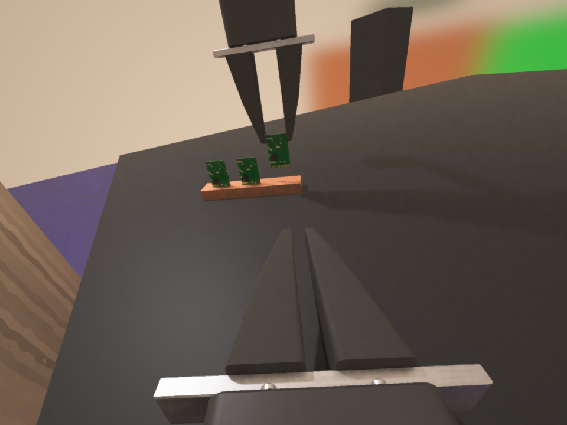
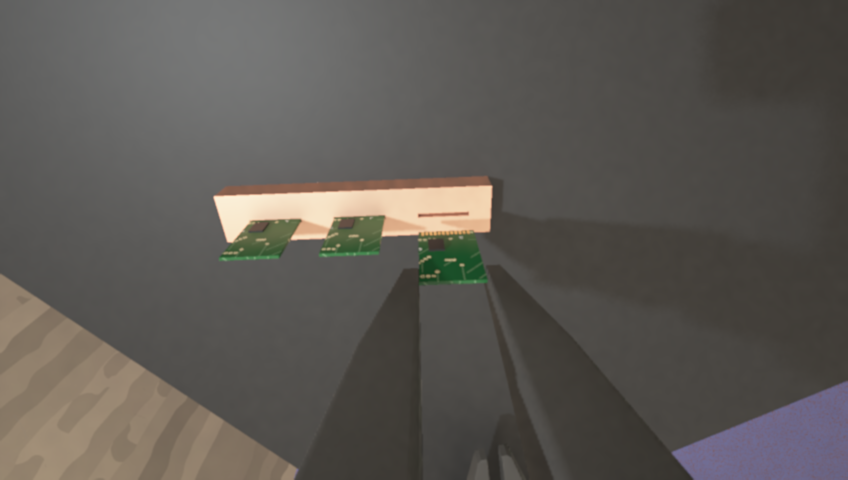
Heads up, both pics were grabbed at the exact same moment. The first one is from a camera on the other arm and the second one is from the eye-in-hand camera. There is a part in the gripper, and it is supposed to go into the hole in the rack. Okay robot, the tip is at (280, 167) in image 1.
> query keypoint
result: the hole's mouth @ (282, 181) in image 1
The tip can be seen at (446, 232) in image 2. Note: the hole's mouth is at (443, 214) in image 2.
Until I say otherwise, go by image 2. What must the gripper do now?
It's lined up and straight, so push it straight in.
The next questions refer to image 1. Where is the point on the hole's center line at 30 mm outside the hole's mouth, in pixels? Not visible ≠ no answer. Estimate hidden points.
(279, 160)
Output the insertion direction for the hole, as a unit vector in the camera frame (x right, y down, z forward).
[0.12, 0.85, 0.52]
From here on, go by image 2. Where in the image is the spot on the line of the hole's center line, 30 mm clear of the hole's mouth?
(447, 241)
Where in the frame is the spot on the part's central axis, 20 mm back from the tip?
(448, 252)
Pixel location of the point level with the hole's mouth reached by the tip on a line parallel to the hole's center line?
(443, 214)
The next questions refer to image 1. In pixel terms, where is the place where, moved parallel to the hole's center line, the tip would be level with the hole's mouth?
(282, 181)
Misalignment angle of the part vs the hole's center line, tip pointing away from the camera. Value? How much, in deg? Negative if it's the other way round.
-1
